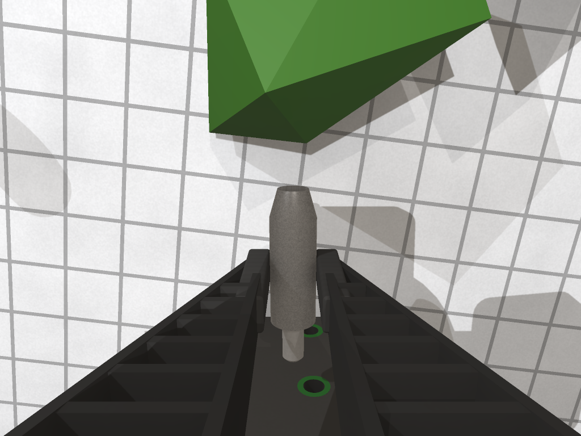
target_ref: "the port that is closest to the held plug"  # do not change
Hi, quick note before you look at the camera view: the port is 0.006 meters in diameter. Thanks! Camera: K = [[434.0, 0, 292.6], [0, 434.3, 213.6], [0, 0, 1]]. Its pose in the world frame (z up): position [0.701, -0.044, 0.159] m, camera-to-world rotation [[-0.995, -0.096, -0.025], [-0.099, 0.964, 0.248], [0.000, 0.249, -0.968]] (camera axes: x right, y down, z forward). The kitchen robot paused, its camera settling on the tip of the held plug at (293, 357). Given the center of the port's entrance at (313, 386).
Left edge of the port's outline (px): (303, 385)
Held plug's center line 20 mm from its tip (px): (293, 286)
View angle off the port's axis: 54 degrees
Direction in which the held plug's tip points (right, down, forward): [0.00, 0.97, 0.25]
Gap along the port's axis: 12.3 mm
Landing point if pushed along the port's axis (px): (293, 398)
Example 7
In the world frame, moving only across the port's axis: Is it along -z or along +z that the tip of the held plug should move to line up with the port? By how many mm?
-z, 5.4 mm
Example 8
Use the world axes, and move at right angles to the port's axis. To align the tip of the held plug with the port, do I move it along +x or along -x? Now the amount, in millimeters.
-x, 5.8 mm
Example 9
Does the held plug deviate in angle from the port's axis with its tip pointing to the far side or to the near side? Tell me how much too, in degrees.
0 degrees
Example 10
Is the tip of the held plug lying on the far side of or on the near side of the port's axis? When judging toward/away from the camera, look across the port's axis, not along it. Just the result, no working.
Near side
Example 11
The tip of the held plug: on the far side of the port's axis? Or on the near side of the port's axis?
Near side
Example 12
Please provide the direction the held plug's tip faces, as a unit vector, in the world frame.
[-0.10, 1.00, 0.00]
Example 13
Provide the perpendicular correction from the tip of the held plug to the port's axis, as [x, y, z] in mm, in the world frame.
[-5.8, -0.6, -5.4]
